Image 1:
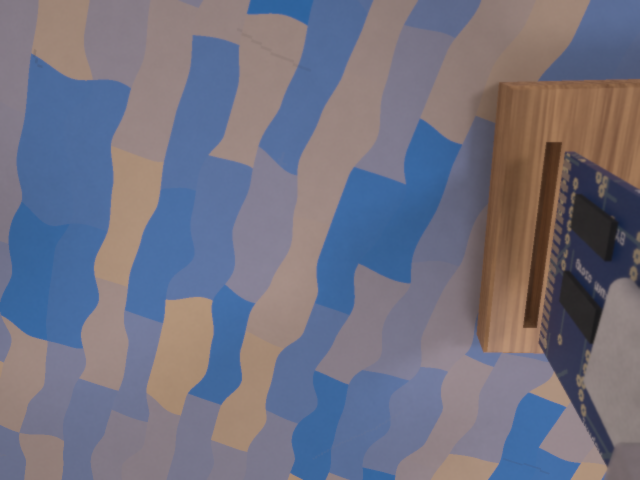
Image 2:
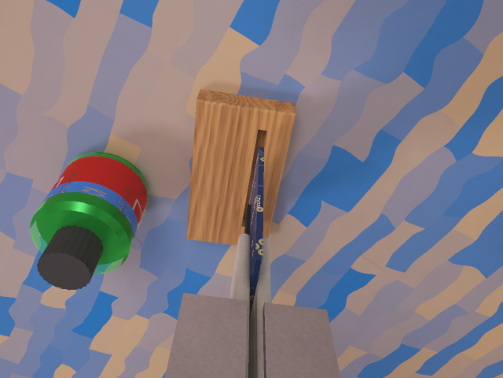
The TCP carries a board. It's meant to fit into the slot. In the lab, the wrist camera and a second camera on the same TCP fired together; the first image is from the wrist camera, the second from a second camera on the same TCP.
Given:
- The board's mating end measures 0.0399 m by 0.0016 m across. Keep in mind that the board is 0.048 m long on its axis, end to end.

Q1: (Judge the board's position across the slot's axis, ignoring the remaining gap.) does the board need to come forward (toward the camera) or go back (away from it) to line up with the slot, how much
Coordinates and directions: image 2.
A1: forward, 0.7 mm
